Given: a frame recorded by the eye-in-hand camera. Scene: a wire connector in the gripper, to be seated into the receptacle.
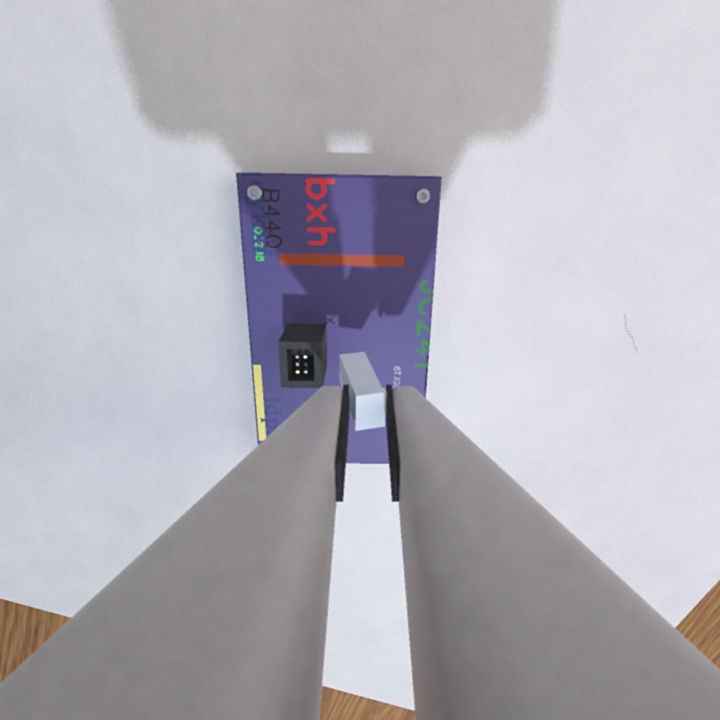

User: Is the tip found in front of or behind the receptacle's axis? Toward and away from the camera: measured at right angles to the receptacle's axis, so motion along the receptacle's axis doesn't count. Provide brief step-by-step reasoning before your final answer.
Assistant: Tip at (351, 366), receptacle at (300, 365)
Gap along the axis ≈ 1.8 mm
Pushed straight in, it lands at (351, 364)
Its miss has a component of 11.5 px toward the viewer
Scale that way ≈ 3.04 px/mm
Offset = 11.5 / 3.04 = 3.8 mm
=> in front
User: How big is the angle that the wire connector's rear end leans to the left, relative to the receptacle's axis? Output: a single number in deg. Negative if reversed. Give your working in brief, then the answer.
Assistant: Tip at (351, 366)
20 mm back along its center line: (368, 406)
If it were straight, that would be at (349, 396)
The difference has a component of 21.5 px to the right
At about 3.82 px/mm, that's 21.5 / 3.82 = 5.6 mm
Its rear end leans asin(5.6 / 20) = 16° that way, so its tip points to the left
=> -16
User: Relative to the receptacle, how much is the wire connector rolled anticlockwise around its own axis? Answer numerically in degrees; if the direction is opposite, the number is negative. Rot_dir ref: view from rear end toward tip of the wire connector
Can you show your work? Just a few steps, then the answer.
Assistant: Across its tip, its midline runs from (339, 368) to (363, 365)
Matched to the receptacle, that would run from (339, 367) to (363, 365)
So it's rolled about 1° anticlockwise
=> 1
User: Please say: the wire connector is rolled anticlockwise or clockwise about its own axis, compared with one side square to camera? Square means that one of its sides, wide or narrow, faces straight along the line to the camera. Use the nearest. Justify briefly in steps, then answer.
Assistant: Across its tip, its midline runs from (339, 368) to (363, 365)
Square to the camera, that would run from (340, 371) to (363, 361)
So it's rolled about 19° clockwise
=> clockwise
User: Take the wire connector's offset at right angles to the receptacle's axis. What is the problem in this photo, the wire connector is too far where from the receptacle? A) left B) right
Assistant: B
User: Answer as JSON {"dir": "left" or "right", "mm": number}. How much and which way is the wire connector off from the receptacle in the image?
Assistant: {"dir": "right", "mm": 15.0}
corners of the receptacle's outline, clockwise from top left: (286, 349), (313, 349), (314, 381), (288, 380)
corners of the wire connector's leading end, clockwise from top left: (339, 354), (364, 351), (363, 378), (339, 381)
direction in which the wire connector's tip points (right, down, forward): [-0.25, -0.51, 0.82]
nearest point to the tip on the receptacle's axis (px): (300, 367)
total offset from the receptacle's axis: 15.5 mm
